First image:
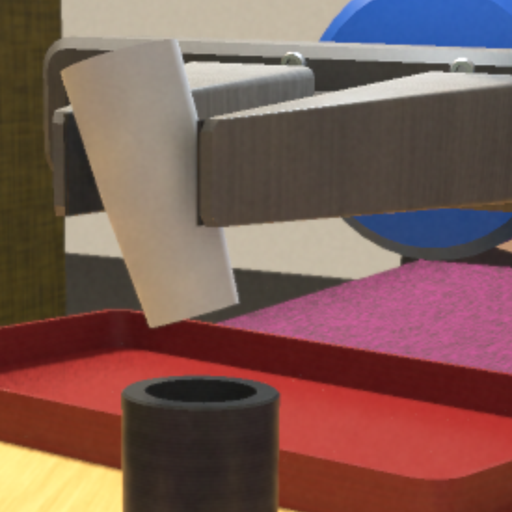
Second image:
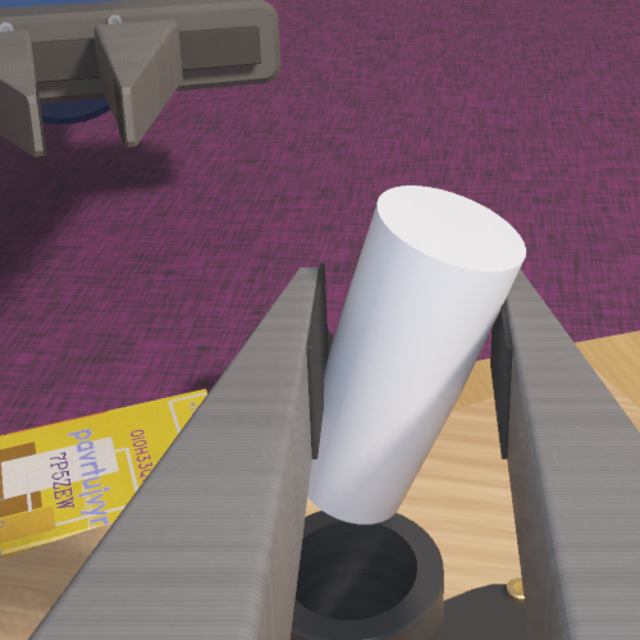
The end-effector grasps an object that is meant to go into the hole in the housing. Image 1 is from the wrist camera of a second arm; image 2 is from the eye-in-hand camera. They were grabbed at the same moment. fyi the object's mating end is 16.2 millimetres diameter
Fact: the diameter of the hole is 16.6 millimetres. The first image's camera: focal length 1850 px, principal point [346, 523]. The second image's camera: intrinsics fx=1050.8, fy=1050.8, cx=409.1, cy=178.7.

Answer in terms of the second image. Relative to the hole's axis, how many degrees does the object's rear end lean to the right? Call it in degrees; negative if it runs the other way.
18.3
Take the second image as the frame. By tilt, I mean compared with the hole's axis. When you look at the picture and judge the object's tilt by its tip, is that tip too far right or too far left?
The tip is too far left.
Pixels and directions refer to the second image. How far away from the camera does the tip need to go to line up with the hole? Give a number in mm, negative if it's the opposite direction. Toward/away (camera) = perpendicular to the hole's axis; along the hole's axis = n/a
-2.3
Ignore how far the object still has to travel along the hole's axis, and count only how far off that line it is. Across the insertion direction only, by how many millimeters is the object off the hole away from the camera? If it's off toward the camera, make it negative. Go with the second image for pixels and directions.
+2.3 mm
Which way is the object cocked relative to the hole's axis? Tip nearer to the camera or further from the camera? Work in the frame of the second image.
further
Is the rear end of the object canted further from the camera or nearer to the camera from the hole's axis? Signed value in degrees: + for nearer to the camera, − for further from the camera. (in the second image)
1.7
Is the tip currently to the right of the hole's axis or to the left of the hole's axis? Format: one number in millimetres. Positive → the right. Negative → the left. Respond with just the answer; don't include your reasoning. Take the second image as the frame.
0.2
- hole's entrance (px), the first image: [201, 390]
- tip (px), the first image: [194, 315]
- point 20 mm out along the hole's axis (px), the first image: [201, 254]
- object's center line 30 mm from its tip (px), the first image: [135, 110]
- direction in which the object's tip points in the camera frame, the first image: [0.27, 0.95, 0.16]
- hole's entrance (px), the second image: [351, 567]
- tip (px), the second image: [350, 483]
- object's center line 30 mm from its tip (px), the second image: [429, 284]
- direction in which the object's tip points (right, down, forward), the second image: [-0.32, 0.86, 0.40]
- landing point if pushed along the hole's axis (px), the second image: [352, 553]
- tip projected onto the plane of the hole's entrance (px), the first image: [194, 393]
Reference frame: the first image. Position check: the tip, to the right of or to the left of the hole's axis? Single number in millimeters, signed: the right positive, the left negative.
-1.0
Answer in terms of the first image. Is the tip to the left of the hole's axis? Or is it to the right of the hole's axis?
left
